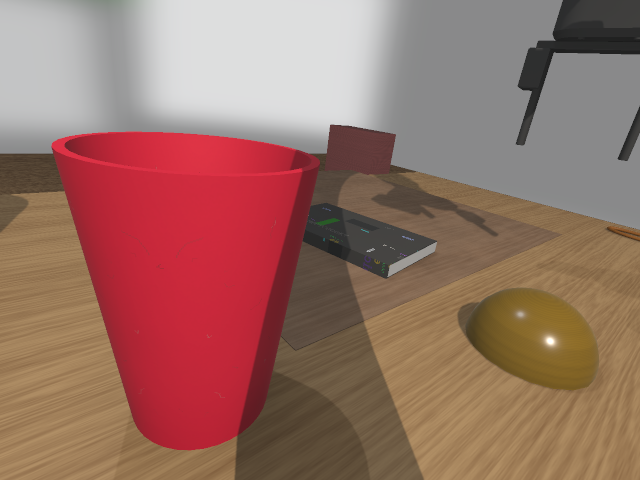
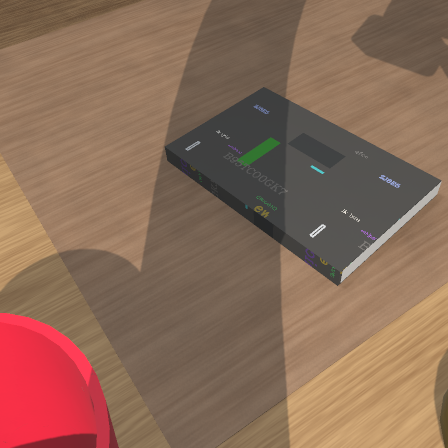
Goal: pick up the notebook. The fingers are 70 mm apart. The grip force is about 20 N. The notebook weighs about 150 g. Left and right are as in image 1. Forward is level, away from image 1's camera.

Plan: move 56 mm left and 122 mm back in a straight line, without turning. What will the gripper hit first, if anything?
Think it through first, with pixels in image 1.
Path of the gripper's tip: [567, 151] to [615, 170]
Height above the table: 114 mm to 114 mm
Nothing is in the way.
Answer: Nothing
